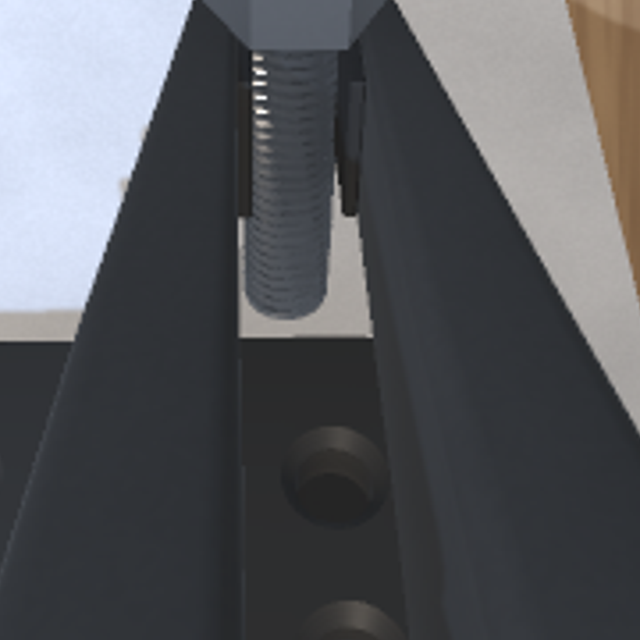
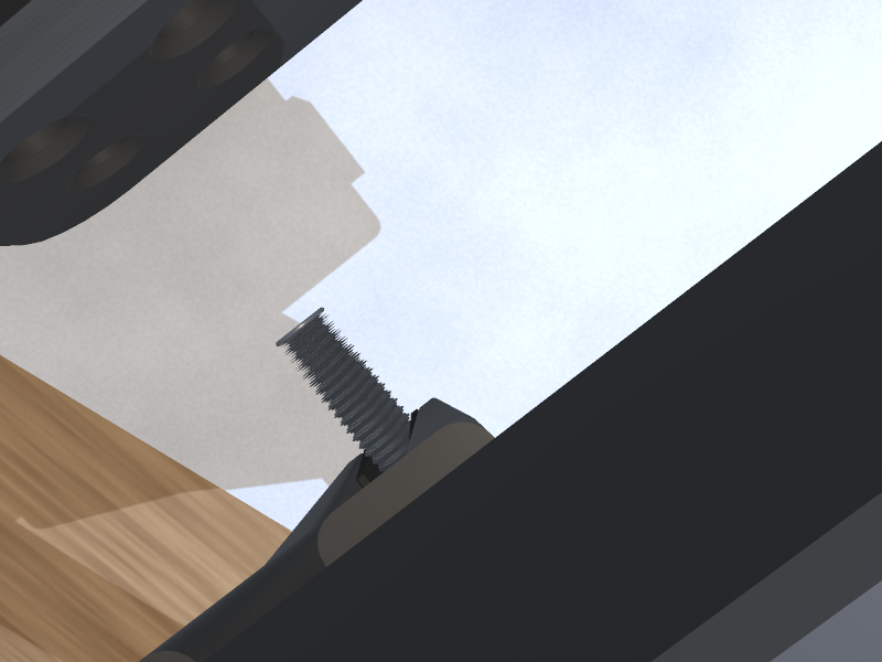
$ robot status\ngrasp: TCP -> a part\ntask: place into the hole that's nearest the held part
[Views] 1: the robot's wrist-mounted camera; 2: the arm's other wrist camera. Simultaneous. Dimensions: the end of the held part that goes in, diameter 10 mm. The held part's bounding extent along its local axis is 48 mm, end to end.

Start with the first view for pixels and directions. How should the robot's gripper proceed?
Shift the part 7.4 mm right and 2.4 mm away from the camera. Then guide it straight in.
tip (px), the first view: [285, 287]
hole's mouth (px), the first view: [334, 475]
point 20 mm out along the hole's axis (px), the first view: [342, 378]
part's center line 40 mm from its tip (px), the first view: [294, 3]
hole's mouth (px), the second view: [108, 162]
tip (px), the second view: [298, 324]
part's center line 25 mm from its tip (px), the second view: [395, 445]
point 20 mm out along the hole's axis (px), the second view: [190, 263]
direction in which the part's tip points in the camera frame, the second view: [-0.61, -0.78, -0.11]
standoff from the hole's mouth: 38.2 mm
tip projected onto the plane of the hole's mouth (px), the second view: [142, 131]
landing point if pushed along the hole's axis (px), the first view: [278, 487]

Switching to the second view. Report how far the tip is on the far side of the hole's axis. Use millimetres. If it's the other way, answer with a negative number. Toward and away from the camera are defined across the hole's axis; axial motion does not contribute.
-3.1

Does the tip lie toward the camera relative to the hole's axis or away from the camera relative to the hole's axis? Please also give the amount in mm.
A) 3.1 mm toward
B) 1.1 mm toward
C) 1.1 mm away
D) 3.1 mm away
A
